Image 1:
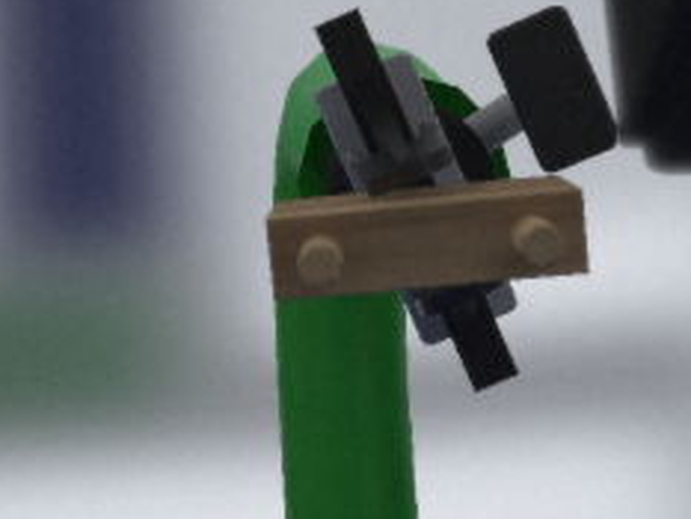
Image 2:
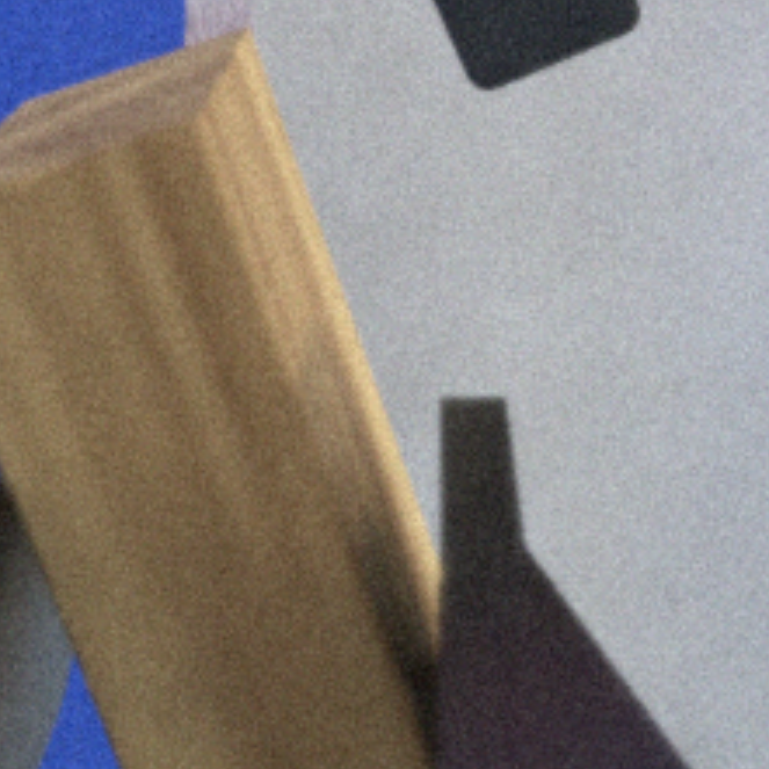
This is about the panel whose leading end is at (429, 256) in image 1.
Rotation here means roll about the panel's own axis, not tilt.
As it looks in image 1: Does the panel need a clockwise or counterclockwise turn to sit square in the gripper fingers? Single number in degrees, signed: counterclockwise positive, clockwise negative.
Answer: 18
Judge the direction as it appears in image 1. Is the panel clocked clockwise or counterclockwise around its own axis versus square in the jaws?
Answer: clockwise
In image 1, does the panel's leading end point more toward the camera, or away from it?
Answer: toward
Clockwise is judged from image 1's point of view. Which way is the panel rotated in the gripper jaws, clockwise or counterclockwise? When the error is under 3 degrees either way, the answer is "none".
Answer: clockwise
